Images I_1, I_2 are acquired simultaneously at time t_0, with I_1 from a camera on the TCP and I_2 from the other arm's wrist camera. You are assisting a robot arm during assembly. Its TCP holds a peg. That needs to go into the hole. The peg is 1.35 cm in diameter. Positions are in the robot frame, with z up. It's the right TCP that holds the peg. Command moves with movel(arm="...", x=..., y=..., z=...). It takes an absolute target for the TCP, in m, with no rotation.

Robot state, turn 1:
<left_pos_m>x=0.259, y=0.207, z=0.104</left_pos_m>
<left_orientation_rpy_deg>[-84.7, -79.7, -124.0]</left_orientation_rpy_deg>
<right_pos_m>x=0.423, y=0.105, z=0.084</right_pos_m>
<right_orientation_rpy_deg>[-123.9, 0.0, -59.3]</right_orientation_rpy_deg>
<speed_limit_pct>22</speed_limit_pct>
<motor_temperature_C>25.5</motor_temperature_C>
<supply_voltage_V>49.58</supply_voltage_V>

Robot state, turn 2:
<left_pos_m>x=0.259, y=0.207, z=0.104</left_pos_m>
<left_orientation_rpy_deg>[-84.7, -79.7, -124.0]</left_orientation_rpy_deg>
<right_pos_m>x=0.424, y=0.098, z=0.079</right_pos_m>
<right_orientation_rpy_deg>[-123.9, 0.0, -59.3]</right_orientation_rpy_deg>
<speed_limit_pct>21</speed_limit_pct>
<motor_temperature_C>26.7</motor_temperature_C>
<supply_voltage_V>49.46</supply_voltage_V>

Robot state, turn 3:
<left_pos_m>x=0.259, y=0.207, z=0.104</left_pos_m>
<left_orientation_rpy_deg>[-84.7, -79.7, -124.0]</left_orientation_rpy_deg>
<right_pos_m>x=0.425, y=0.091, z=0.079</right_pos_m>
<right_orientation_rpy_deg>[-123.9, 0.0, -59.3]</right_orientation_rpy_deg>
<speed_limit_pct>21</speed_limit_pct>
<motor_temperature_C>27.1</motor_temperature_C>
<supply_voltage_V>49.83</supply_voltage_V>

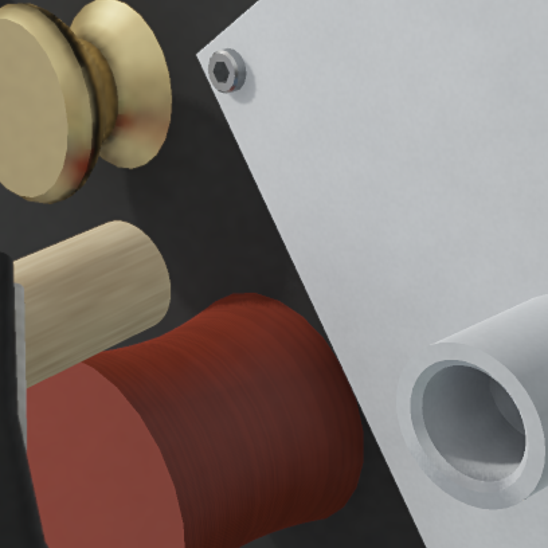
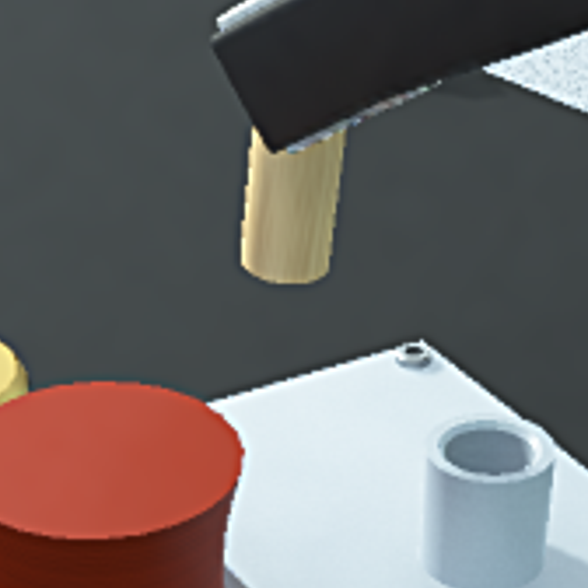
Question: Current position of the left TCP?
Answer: x=0.259, y=0.207, z=0.104
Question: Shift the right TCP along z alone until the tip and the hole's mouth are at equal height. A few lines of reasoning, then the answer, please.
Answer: Now at x=0.425, y=0.091, z=0.079
Move by x=0.000, y=0.000, z=-0.022
x: 0.425 + 0.000 = 0.425
y: 0.091 + 0.000 = 0.091
z: 0.079 - 0.022 = 0.057
So: movel(arm="right", x=0.425, y=0.091, z=0.057)
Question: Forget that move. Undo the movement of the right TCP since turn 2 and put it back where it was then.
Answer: movel(arm="right", x=0.424, y=0.098, z=0.079)
